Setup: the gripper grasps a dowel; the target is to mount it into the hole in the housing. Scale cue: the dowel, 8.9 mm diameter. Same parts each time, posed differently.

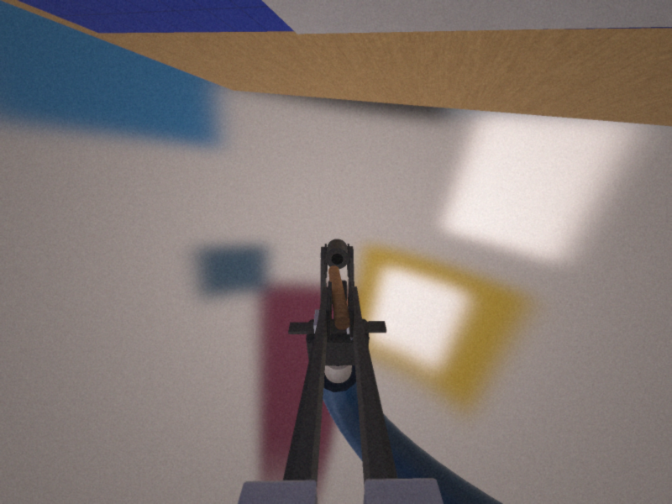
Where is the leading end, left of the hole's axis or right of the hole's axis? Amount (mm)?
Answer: Left, 2.8 mm
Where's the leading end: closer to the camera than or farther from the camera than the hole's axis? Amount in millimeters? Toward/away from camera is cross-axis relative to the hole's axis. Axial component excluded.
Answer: Farther, 1.2 mm
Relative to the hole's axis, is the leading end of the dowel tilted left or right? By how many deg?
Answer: Left, 5°
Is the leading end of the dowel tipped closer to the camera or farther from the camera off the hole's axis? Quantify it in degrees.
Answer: 0°
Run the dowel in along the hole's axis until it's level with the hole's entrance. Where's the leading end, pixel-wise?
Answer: [334, 260]
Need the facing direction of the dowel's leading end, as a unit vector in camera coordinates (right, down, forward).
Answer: [-0.12, -0.35, 0.93]

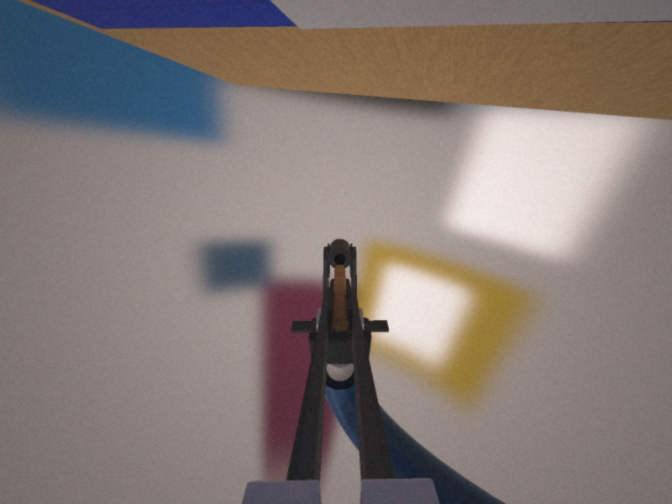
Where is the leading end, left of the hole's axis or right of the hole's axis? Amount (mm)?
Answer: 0.0 mm
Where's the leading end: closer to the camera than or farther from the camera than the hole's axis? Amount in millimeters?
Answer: 0.0 mm
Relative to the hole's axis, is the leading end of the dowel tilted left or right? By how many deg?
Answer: 0°
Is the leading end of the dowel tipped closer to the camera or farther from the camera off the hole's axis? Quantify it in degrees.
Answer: 0°
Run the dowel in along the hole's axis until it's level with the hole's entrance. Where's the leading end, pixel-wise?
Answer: [339, 259]
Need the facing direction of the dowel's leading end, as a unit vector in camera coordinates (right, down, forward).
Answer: [-0.01, -0.37, 0.93]

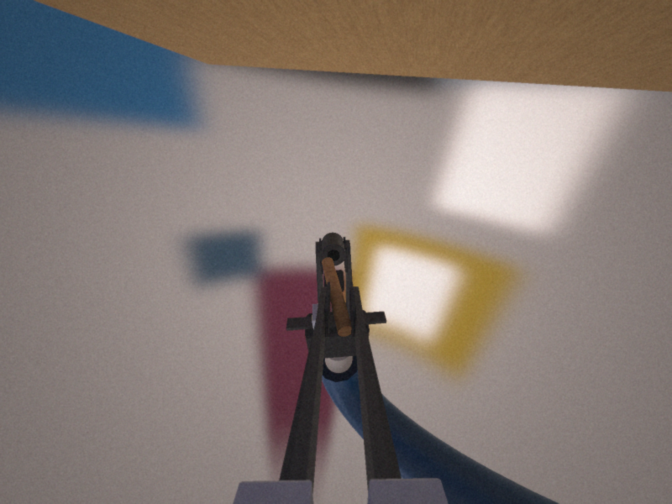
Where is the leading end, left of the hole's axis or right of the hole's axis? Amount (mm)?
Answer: Left, 5.2 mm
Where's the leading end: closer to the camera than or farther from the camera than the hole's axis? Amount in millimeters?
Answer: Closer, 0.3 mm
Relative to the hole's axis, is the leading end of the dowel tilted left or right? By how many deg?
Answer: Left, 8°
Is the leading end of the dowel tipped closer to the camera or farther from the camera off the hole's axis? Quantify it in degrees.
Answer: Closer, 9°
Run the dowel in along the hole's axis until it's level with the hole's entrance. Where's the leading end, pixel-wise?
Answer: [327, 255]
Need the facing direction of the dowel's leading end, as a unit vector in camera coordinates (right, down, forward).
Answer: [-0.21, -0.55, 0.81]

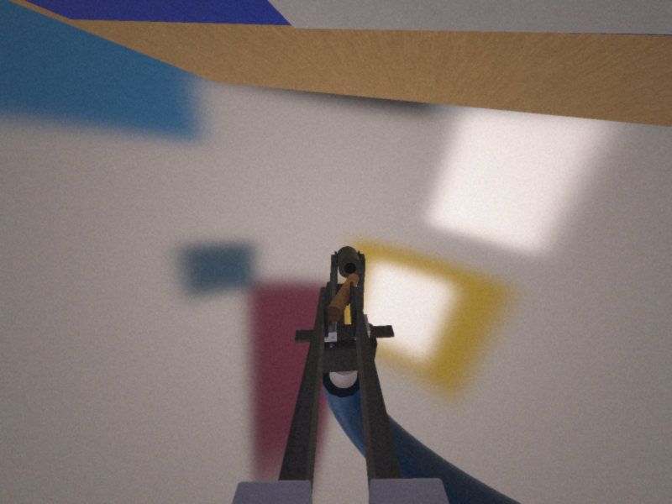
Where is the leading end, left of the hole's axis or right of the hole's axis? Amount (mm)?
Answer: Right, 0.8 mm
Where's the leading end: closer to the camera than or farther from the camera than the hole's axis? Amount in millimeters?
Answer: Farther, 2.4 mm
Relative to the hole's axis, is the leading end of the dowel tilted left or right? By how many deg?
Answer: Right, 14°
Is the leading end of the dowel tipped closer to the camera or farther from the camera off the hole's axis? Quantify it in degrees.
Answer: Farther, 16°
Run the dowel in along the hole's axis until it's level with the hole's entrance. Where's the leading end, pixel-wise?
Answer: [351, 270]
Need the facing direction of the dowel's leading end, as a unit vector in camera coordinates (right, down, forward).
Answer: [0.21, -0.17, 0.96]

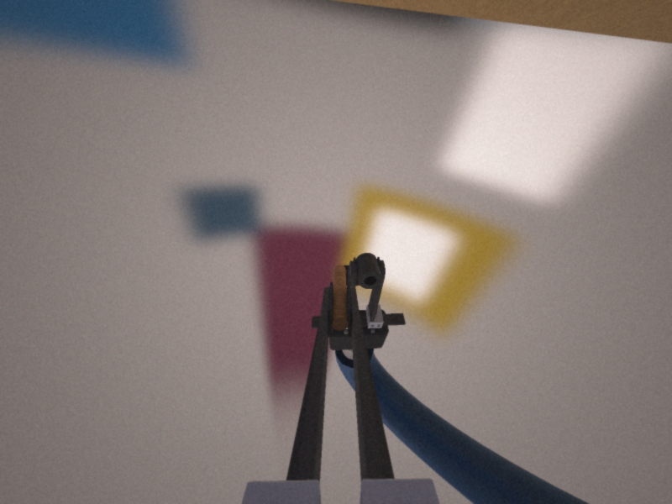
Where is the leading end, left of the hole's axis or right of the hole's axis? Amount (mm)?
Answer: Left, 23.7 mm
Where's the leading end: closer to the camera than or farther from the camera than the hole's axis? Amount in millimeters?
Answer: Closer, 18.4 mm
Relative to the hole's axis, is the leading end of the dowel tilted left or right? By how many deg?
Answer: 0°
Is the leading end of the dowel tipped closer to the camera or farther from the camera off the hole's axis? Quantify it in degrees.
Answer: Farther, 14°
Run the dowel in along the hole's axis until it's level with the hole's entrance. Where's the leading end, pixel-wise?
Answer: [339, 268]
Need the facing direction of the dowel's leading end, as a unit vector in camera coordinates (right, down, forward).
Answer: [-0.01, -0.37, 0.93]

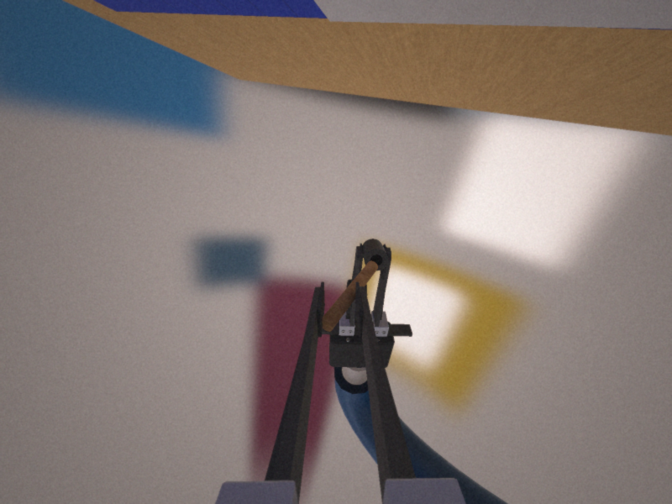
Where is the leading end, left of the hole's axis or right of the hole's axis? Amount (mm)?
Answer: Left, 4.3 mm
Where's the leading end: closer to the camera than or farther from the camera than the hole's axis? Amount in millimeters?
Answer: Closer, 5.1 mm
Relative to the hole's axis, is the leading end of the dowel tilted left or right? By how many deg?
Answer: Right, 33°
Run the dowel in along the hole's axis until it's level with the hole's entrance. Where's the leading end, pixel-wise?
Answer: [369, 256]
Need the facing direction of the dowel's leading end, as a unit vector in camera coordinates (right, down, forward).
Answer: [0.51, -0.47, 0.72]

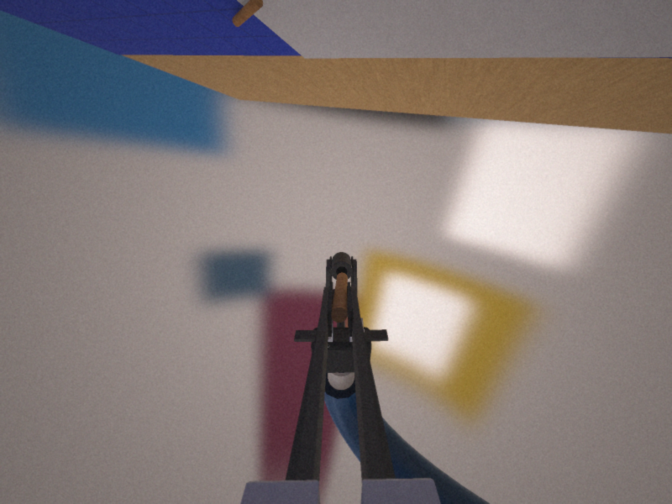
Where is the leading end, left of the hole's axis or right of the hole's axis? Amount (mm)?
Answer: Right, 0.3 mm
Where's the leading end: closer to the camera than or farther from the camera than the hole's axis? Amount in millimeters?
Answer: Closer, 8.6 mm
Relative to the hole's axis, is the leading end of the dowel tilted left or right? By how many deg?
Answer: Right, 2°
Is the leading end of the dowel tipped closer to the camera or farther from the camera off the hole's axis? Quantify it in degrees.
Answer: Farther, 9°
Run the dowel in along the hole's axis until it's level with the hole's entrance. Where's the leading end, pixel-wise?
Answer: [341, 263]
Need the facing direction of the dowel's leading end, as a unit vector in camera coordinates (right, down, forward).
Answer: [0.02, -0.18, 0.98]

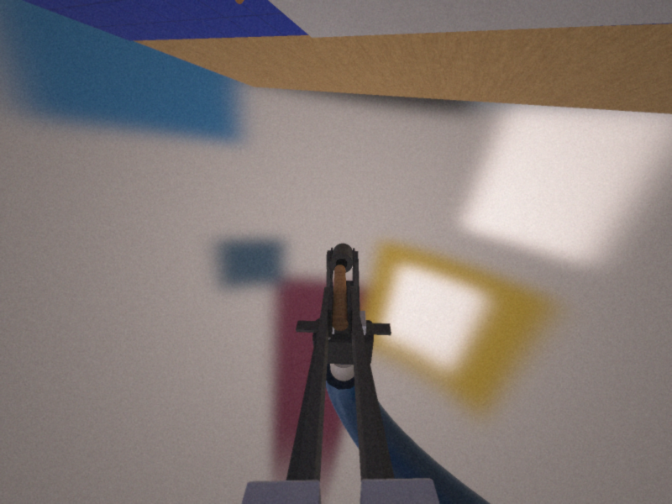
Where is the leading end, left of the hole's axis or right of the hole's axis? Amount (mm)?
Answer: Left, 0.8 mm
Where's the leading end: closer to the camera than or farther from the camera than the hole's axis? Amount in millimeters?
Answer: Closer, 6.6 mm
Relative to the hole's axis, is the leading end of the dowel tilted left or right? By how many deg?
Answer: Left, 3°
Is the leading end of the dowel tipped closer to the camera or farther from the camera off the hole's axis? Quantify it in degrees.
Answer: 0°
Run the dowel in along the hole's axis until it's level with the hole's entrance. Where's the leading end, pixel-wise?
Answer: [341, 257]
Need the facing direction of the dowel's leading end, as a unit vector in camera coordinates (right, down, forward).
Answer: [-0.01, -0.37, 0.93]
